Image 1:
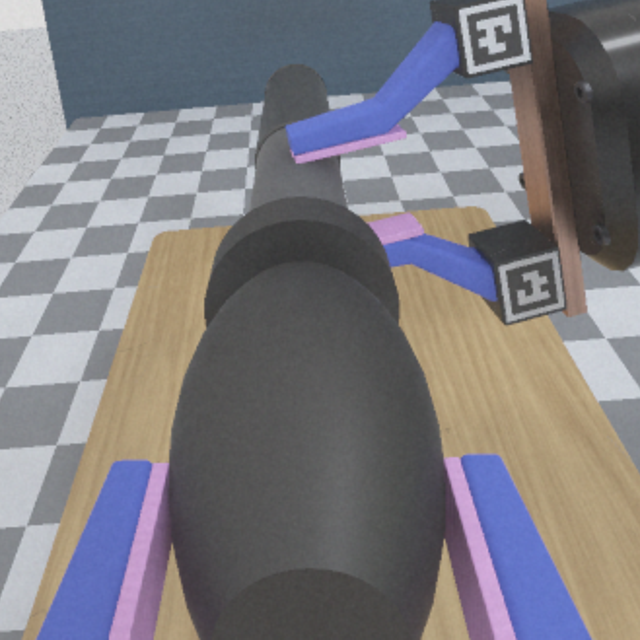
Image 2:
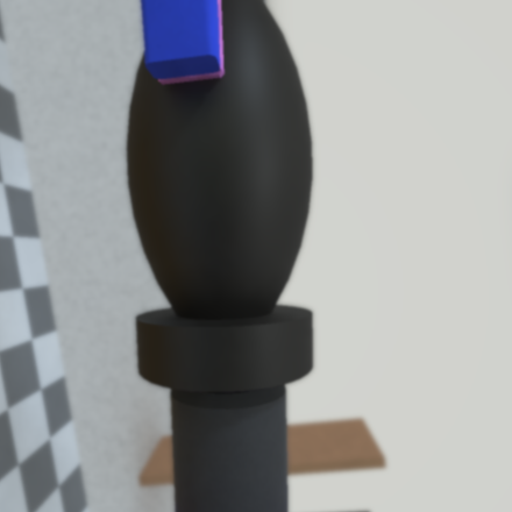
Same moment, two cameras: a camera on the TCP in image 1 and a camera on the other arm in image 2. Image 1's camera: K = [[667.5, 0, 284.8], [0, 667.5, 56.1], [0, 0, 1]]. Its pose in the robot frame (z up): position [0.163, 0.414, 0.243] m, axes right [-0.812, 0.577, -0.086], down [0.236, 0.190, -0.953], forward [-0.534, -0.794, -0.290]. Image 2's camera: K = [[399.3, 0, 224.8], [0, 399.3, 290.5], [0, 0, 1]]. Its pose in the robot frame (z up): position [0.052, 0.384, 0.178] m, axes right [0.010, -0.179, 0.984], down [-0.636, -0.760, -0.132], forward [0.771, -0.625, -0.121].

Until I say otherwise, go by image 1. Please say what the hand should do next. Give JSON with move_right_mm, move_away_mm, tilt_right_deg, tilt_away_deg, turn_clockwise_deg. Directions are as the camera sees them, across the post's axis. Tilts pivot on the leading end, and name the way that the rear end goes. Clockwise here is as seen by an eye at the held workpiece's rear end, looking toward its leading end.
{"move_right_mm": -0.1, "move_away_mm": -0.3, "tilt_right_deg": 0, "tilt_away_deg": 0, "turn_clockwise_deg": 0}
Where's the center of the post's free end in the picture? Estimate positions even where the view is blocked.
[300, 272]
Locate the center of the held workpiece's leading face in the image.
[301, 281]
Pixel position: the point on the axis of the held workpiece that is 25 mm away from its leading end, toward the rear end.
[303, 365]
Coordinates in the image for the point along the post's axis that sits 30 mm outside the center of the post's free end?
[302, 374]
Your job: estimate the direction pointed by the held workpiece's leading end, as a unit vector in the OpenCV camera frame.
[0.01, -0.18, 0.98]
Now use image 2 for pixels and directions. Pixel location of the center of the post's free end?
[227, 377]
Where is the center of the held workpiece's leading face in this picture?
[225, 365]
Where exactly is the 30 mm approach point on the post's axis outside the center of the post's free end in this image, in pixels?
[223, 224]
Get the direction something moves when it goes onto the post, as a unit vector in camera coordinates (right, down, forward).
[0.03, 1.00, 0.08]
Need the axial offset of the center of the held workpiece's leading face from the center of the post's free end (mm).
2.6
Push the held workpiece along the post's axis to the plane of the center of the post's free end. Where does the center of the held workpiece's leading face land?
[226, 378]
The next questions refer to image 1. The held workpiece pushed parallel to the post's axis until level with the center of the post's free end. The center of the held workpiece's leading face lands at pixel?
[300, 274]
